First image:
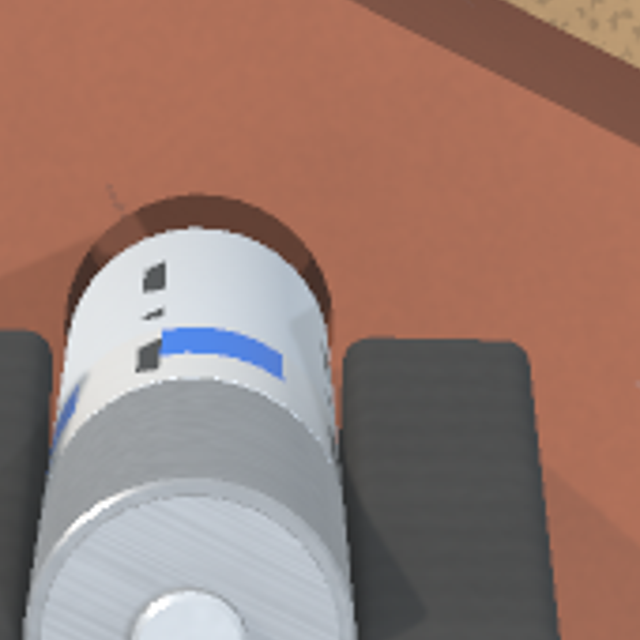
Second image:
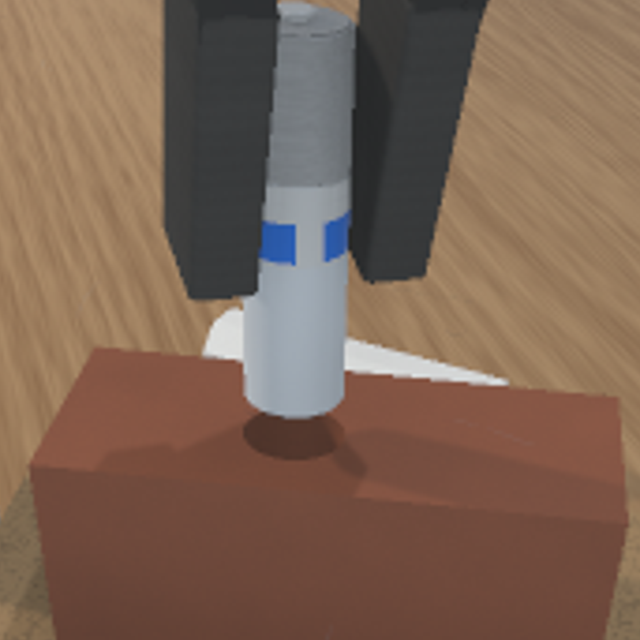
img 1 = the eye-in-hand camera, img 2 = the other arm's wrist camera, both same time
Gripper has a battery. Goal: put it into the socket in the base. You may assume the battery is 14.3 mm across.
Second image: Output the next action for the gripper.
It's lined up and straight, so guide it straight in.
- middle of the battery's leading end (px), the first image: (198, 354)
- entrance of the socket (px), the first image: (199, 326)
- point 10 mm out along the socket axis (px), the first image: (198, 370)
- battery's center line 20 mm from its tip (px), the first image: (195, 452)
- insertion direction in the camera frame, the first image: [-0.04, -0.16, 0.99]
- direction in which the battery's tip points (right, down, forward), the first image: [-0.04, -0.16, 0.99]
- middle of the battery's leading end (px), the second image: (294, 394)
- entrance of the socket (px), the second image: (294, 432)
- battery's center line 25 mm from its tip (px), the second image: (294, 224)
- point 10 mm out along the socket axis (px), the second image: (294, 371)
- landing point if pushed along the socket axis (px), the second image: (294, 432)
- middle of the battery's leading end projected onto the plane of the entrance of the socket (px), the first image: (198, 326)
